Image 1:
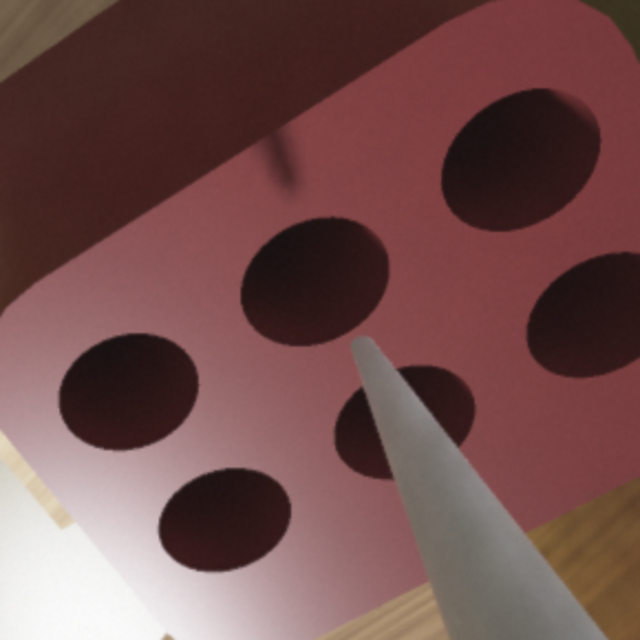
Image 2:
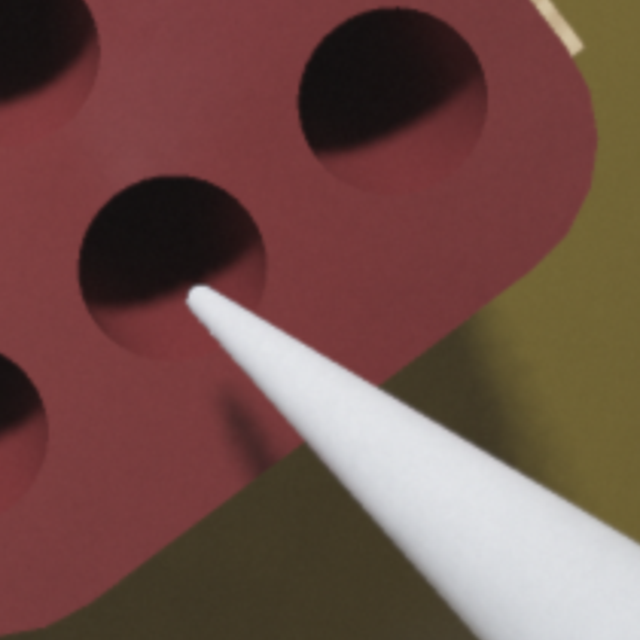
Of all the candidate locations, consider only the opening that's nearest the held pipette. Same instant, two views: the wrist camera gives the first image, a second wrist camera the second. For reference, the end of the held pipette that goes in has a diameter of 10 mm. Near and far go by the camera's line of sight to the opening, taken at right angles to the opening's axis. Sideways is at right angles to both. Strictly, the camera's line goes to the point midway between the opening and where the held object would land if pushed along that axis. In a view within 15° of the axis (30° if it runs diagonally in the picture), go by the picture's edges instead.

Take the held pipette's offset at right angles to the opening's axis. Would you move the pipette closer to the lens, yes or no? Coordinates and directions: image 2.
No

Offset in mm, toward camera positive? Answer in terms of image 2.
1 mm

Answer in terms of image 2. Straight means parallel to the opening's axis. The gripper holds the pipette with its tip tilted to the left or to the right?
The tip is tilted to the left.

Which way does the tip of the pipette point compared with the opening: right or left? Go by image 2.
Left
